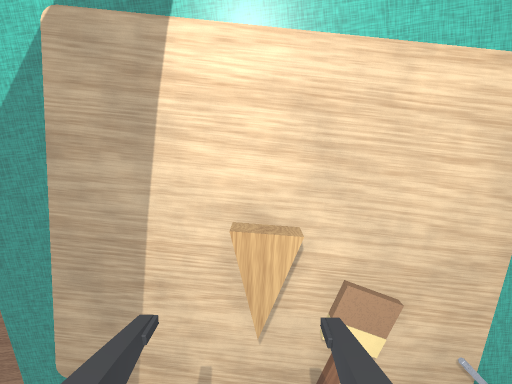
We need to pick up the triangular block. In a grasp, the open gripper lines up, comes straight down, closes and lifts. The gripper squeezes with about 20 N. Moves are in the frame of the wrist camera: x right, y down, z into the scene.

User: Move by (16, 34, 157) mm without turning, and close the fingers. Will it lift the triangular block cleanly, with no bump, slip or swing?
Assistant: Yes

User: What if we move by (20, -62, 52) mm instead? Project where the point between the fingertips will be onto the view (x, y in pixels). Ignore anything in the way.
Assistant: (273, 194)

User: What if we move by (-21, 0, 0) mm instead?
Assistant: (196, 320)
